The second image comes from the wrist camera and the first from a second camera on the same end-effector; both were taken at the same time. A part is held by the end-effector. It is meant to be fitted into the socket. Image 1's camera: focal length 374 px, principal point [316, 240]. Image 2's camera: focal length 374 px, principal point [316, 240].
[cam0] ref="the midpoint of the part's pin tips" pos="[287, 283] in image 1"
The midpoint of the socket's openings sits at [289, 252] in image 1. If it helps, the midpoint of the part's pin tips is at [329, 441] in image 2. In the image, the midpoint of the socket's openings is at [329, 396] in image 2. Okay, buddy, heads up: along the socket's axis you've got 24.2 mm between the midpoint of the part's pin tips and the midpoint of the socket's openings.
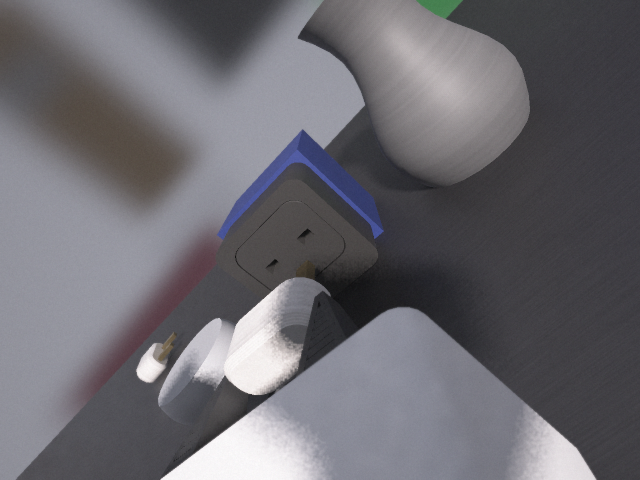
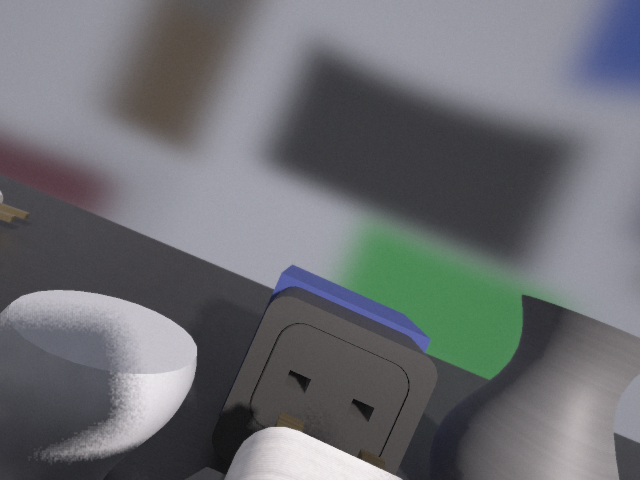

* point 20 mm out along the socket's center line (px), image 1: [285, 276]
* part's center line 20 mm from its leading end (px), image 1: [282, 316]
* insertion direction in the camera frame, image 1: [0.02, -0.46, 0.89]
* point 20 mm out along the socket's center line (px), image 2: [329, 427]
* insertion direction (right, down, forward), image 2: [0.02, 0.00, 1.00]
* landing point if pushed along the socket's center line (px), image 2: [328, 399]
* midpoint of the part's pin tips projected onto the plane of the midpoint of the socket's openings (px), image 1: [291, 253]
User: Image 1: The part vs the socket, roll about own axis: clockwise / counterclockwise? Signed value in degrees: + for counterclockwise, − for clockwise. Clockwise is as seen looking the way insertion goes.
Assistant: 0
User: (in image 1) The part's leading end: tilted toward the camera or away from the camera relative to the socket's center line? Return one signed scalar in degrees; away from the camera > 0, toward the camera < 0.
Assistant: -2
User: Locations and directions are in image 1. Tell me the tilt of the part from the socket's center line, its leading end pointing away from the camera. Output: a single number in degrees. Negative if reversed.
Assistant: -2
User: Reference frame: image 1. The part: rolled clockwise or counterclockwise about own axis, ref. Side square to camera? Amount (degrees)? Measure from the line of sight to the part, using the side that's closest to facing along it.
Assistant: 35° clockwise
